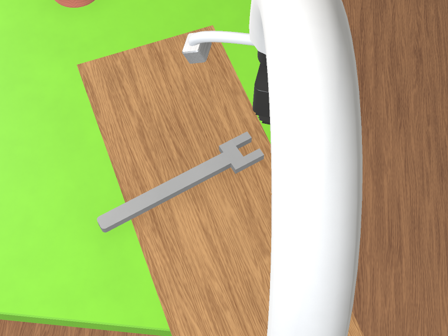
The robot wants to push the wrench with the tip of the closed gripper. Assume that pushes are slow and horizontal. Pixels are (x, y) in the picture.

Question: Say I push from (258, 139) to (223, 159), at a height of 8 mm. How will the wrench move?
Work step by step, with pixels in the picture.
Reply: In the picture, it goes mostly left.
The center of mass is at (187, 180).
The push's line passes through the center of mass.
Pushing left, through the center of mass, slides it with almost no turn.
Answer: It slides along with almost no turn.
